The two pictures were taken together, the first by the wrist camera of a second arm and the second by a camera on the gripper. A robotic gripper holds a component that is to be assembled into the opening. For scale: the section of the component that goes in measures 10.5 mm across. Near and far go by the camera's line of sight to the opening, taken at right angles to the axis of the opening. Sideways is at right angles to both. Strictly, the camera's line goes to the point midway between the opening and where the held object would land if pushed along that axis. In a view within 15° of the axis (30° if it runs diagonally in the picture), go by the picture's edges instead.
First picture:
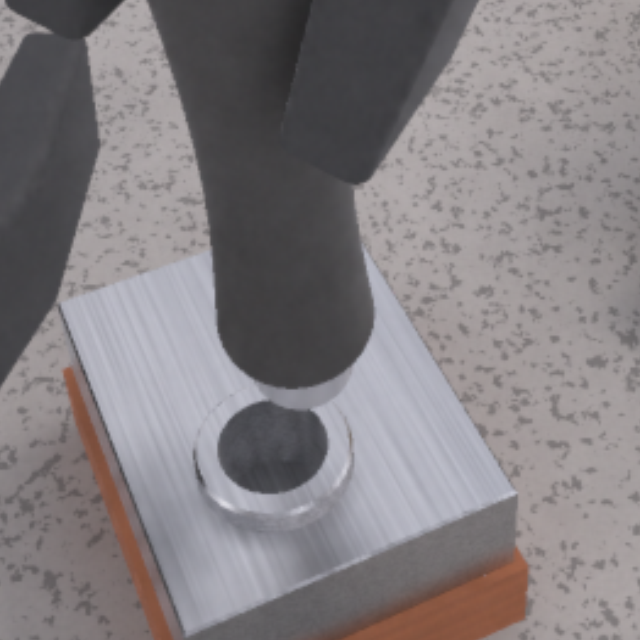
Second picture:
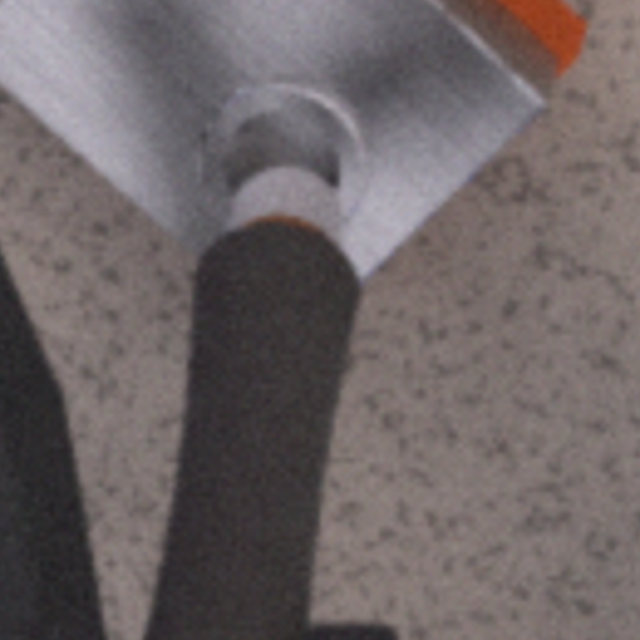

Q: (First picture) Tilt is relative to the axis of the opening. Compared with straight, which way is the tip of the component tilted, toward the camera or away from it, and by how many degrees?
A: Away from the camera, 14.9°

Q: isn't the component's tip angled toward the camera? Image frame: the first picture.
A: no

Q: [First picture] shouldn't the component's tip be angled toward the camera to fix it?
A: yes

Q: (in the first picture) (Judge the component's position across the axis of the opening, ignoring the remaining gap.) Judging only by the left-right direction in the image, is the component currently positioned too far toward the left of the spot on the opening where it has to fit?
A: No

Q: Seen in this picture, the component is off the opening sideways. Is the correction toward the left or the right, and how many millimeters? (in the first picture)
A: Toward the left, 4 mm

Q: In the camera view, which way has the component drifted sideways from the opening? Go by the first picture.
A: To the right
